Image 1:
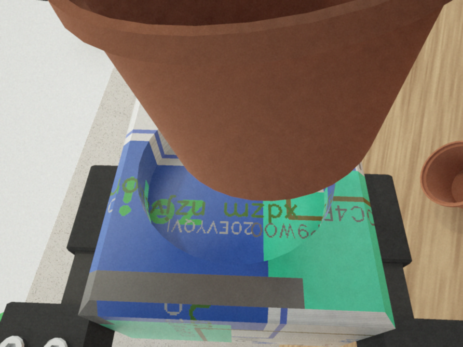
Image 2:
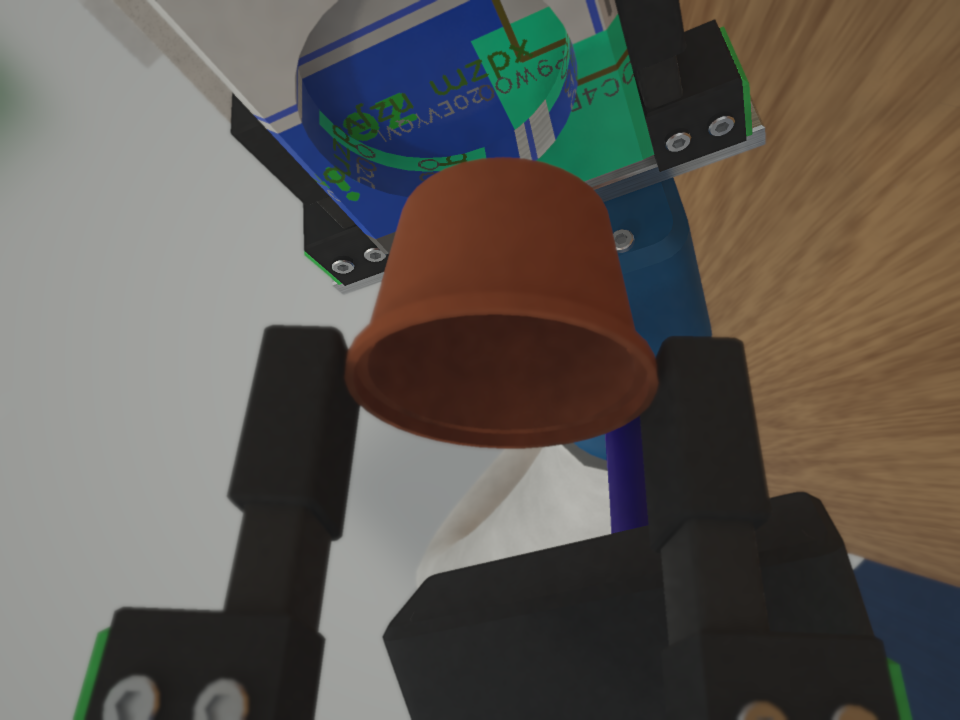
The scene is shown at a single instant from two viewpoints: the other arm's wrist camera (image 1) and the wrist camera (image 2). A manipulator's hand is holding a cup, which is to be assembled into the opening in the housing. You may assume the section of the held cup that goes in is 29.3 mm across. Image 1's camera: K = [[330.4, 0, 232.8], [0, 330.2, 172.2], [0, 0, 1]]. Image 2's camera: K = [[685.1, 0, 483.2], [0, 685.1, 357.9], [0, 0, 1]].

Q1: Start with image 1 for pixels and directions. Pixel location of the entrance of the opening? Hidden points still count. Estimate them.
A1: [236, 167]
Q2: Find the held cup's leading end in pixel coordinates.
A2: [269, 115]
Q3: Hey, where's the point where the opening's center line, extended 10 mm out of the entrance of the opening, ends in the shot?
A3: [236, 138]
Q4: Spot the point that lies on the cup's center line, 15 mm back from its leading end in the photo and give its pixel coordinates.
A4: [261, 17]
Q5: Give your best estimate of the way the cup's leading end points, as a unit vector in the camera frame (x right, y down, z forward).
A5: [0.15, 0.58, 0.80]
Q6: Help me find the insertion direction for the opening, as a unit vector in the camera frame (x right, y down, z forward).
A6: [0.00, 0.53, 0.85]
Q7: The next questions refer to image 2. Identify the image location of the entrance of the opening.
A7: [439, 102]
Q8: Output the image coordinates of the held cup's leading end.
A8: [504, 234]
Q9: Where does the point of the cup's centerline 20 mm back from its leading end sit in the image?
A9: [501, 358]
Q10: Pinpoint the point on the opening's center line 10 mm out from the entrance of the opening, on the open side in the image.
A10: [445, 149]
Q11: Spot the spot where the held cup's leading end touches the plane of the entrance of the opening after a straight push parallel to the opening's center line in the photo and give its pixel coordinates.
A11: [483, 117]
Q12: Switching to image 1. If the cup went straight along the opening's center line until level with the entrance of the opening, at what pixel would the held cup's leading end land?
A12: [259, 192]
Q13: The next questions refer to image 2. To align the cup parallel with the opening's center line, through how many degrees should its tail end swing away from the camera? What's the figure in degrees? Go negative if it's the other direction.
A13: 1
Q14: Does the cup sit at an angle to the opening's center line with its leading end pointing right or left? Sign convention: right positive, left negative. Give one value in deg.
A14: 9
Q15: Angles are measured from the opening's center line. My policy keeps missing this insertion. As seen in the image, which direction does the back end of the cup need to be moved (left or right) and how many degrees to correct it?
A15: Right, 9 degrees
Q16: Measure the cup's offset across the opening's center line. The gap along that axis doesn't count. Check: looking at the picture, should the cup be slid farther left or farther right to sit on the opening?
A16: Farther left
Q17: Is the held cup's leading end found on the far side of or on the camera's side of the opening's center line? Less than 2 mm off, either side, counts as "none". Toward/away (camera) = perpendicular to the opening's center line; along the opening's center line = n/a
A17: far side
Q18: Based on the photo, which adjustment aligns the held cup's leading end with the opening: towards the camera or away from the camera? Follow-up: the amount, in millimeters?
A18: towards, 4 mm
